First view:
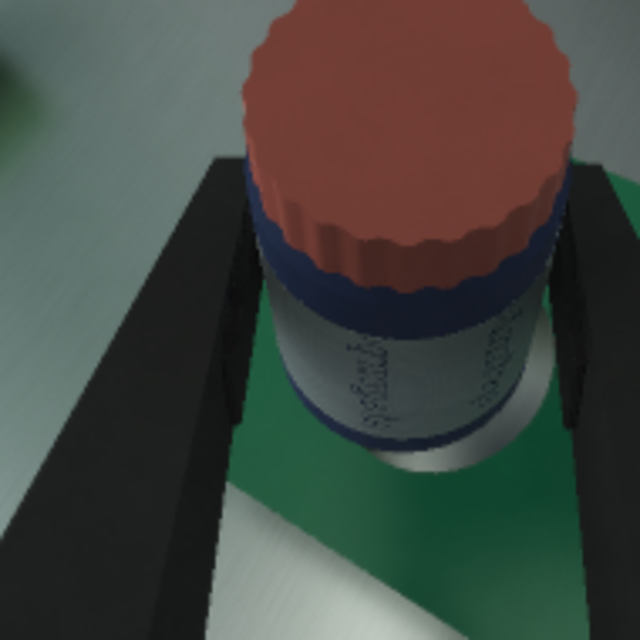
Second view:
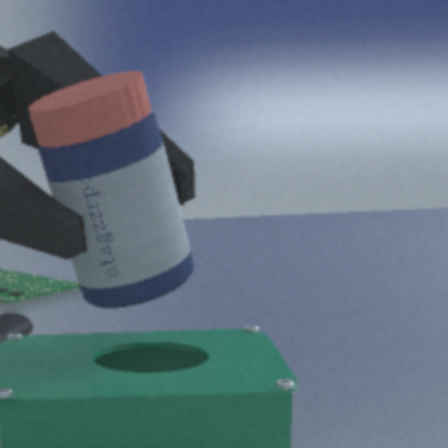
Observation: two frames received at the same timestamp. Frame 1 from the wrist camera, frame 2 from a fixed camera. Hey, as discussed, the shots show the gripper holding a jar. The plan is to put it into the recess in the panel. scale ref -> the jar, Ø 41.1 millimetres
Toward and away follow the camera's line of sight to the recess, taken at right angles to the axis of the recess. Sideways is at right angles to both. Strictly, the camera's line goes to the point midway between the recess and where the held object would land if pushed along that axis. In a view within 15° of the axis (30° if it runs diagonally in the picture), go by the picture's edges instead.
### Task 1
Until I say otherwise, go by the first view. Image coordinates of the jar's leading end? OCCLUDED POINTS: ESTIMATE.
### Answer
[405, 329]
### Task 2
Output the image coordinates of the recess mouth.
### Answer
[440, 355]
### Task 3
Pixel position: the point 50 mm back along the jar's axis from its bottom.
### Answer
[408, 178]
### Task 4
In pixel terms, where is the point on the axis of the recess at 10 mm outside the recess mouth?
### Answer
[426, 332]
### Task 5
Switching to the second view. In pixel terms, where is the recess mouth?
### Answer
[150, 356]
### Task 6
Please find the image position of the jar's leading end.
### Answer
[139, 286]
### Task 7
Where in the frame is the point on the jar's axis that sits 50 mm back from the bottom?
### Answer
[101, 150]
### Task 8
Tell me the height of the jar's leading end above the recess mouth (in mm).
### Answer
25 mm
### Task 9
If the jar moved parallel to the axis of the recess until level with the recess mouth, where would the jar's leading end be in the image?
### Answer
[140, 353]
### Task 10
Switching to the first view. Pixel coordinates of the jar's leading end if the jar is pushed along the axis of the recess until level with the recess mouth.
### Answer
[441, 387]
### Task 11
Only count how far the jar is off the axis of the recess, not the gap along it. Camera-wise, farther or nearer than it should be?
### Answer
Nearer
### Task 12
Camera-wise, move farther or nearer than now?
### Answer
Farther
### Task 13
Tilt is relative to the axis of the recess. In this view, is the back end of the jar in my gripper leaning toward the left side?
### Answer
No
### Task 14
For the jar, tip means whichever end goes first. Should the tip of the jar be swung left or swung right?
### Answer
It should be swung right.
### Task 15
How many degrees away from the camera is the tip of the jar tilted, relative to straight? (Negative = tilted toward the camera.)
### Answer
10.1°
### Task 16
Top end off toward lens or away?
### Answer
toward
